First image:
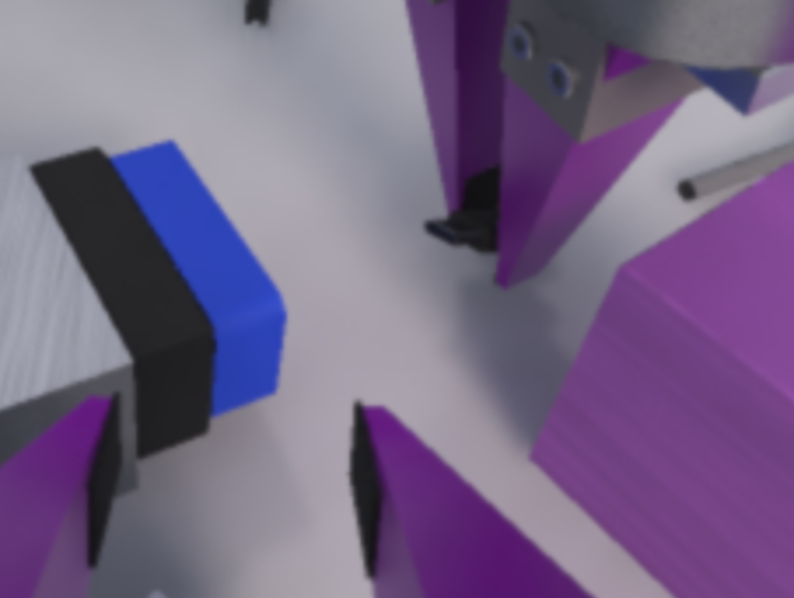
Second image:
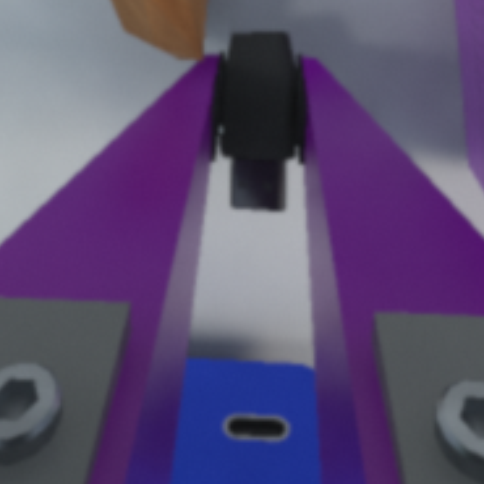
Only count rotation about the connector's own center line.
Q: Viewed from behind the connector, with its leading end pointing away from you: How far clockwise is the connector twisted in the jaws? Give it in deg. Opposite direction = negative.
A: 20
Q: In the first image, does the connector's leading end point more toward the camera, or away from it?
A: Toward
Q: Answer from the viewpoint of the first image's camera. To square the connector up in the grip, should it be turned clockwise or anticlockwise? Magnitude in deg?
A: Clockwise, 20 degrees
